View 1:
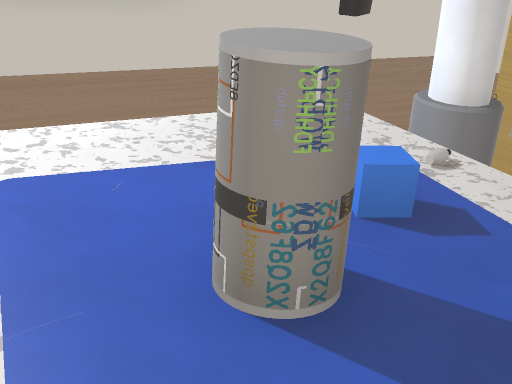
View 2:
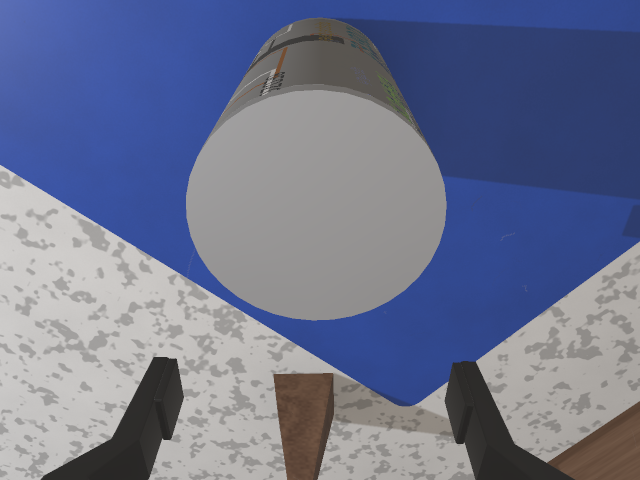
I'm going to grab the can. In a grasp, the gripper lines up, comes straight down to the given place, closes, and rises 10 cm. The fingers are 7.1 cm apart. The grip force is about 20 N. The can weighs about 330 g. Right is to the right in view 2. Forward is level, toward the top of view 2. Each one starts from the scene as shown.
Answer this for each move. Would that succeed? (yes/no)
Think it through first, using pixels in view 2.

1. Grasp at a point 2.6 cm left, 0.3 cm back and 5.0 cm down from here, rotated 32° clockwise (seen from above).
Open fingertips: [150, 229] and [326, 318]
Their height above the table: 8.9 cm
Way in: clear.
Between the pads: nothing. They close 0.9 cm to the side of it.
Answer: no

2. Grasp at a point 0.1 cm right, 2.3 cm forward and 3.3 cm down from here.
Open fingertips: [201, 240] and [437, 243]
Their height above the table: 10.6 cm
Way in: clear.
The fingers overlap it by 1.6 cm from their tips.
Width at the pads: 6.2 cm
Once gripped, the pads press on it about 15° from head-on.
Weight: about 330 g
Center of mass: [317, 139], 1.6 cm horizontally from the middle of where it's gripped
The pads can hold that.
Answer: yes

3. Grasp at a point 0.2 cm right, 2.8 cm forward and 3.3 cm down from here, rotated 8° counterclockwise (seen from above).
Open fingertips: [203, 239] and [443, 214]
Their height above the table: 10.7 cm
Way in: clear.
The fingers overlap it by 1.5 cm from their tips.
Width at the pads: 6.5 cm
Once gripped, the pads press on it about 5° from head-on.
Weight: about 330 g
Center of mass: [317, 139], 1.1 cm horizontally from the middle of where it's gripped
The pads can hold that.
Answer: yes
